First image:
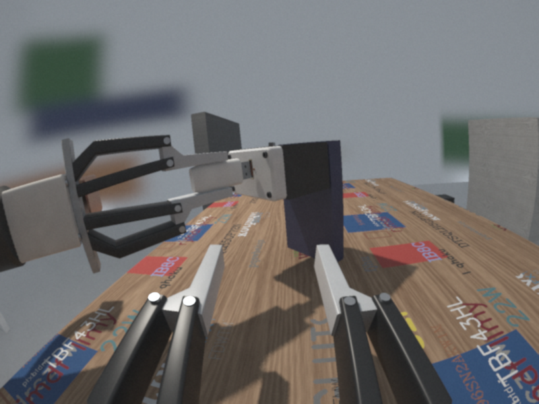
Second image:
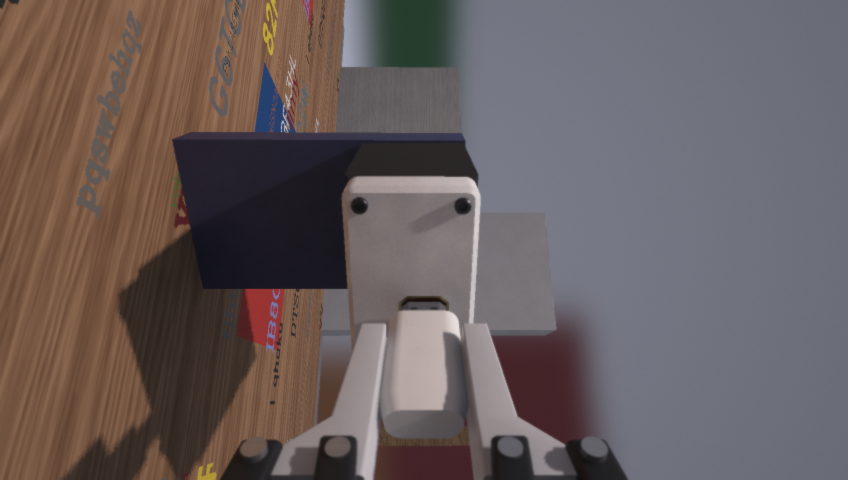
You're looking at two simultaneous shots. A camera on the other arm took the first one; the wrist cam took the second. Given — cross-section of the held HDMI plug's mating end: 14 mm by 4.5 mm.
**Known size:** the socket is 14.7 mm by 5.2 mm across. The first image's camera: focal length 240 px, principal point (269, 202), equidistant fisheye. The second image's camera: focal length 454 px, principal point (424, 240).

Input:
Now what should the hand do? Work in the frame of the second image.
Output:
It's lined up and straight, so guide it straight in.
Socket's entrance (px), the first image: (250, 169)
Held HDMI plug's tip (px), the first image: (248, 169)
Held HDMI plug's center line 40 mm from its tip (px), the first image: (203, 178)
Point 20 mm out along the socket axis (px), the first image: (229, 172)
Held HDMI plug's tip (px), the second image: (424, 307)
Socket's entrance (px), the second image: (424, 305)
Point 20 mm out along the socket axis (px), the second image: (424, 341)
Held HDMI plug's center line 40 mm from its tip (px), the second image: (424, 394)
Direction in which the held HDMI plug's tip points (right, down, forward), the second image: [0.00, -0.39, 0.92]
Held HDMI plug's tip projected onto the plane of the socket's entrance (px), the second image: (423, 304)
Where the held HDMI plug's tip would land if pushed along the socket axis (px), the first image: (250, 169)
